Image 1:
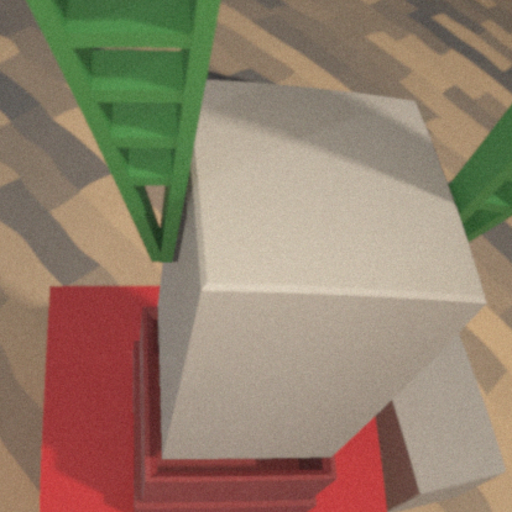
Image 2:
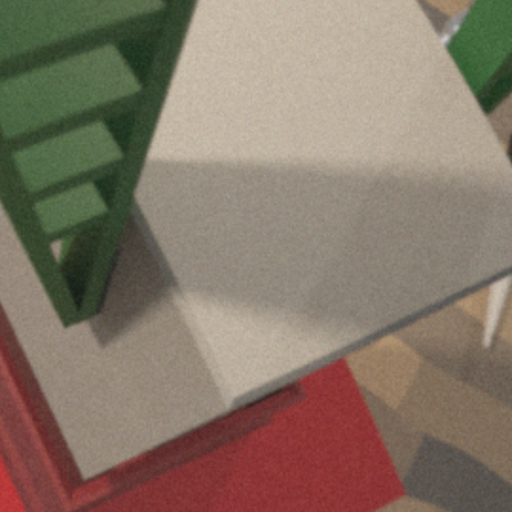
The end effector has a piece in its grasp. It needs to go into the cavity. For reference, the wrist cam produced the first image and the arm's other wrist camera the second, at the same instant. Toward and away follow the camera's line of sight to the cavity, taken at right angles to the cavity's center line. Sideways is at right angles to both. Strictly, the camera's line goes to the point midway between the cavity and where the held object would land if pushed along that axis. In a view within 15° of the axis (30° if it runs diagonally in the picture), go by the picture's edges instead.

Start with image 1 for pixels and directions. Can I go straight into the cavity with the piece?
Yes. It's lined up and straight, so slide it straight in.
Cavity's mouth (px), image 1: (237, 389)
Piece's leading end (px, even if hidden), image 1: (242, 379)
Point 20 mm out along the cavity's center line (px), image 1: (251, 360)
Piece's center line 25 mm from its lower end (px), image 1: (260, 338)
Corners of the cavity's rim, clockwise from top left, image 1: (153, 316), (306, 318), (325, 467), (157, 470)
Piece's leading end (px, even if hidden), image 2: (140, 316)
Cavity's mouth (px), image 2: (132, 326)
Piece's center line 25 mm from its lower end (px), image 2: (174, 279)
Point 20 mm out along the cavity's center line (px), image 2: (156, 299)
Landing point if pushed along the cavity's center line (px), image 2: (132, 326)
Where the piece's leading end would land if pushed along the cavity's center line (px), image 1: (238, 389)
